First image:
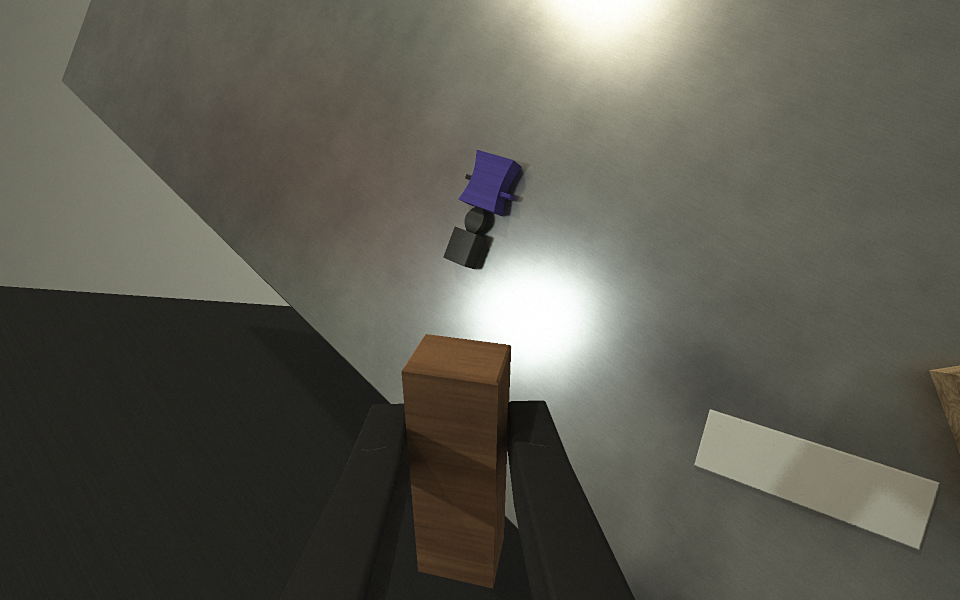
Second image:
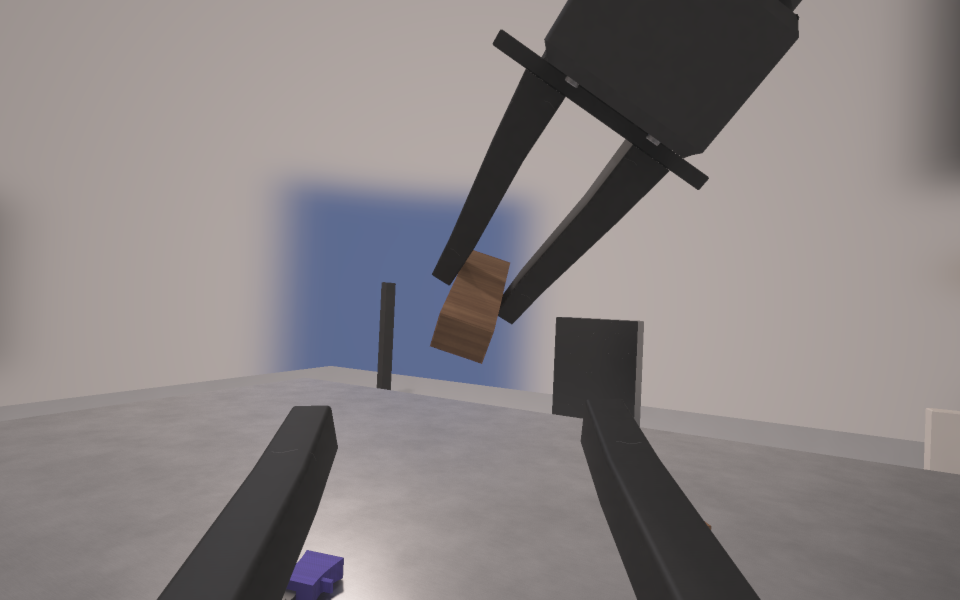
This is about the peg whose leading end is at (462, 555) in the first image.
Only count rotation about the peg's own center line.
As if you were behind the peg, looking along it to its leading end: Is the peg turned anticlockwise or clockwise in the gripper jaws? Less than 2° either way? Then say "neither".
Clockwise
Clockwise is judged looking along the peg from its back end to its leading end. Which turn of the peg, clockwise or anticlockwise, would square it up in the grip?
Anticlockwise
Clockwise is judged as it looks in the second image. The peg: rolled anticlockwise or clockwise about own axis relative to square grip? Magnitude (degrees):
Anticlockwise, 15.0°
